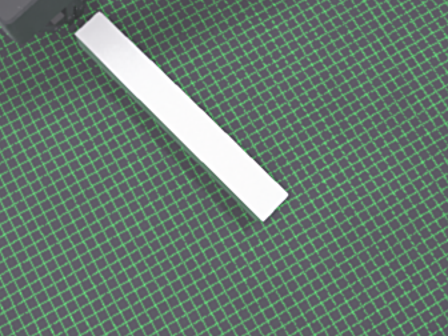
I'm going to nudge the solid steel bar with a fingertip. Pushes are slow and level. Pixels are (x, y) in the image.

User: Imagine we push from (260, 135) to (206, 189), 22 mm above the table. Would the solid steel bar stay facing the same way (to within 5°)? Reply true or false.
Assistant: false
